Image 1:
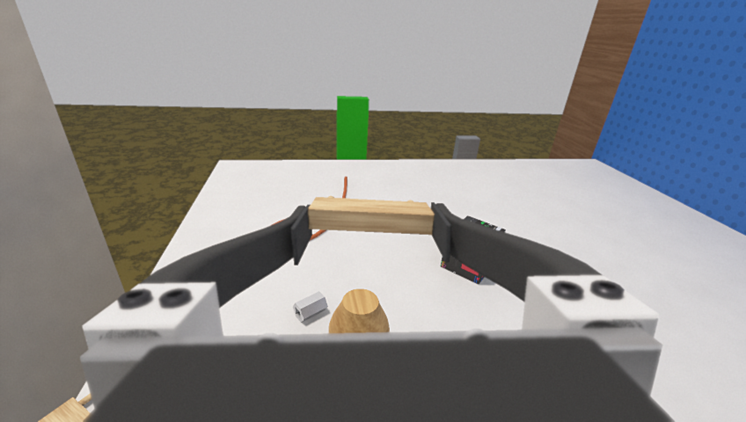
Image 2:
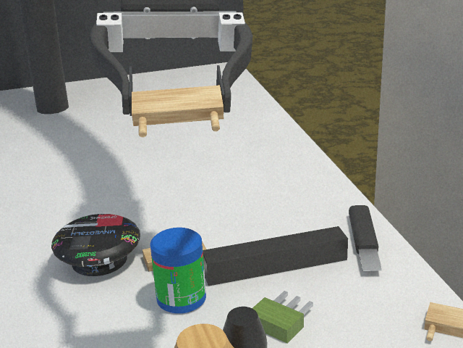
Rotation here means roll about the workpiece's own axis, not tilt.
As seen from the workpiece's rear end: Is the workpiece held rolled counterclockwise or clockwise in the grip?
clockwise

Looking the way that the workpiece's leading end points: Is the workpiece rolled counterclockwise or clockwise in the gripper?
clockwise

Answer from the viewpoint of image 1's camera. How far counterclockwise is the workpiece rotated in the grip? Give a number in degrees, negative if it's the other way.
-4

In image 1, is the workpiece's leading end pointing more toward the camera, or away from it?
away
